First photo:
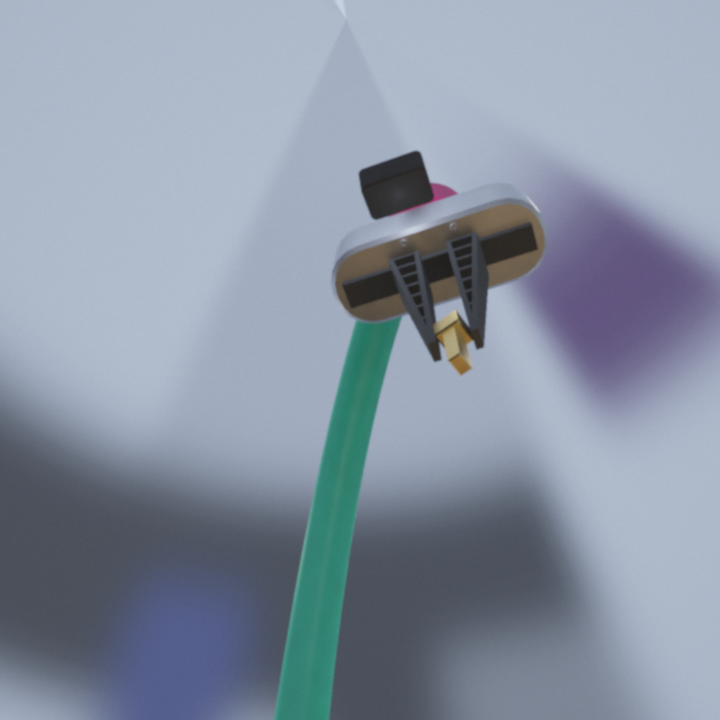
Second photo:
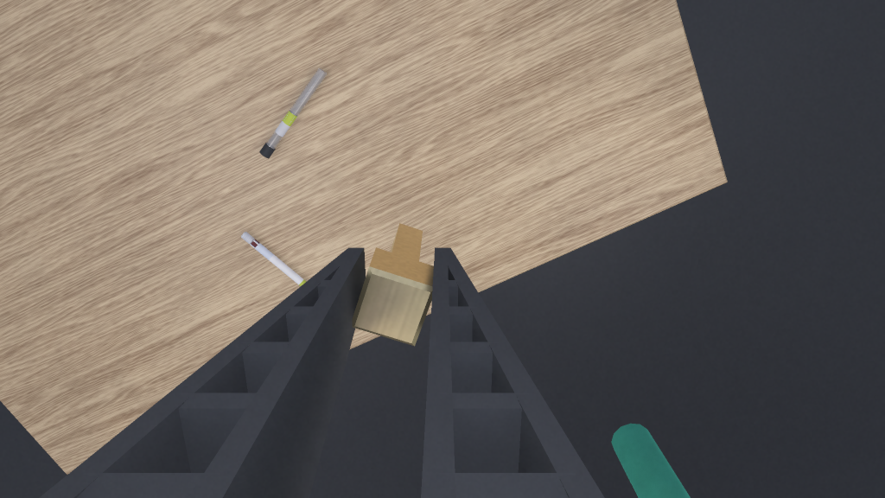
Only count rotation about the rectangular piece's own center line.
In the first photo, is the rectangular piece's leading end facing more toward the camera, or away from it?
Toward

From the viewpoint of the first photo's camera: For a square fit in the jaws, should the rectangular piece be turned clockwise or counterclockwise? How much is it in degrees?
19.1° clockwise
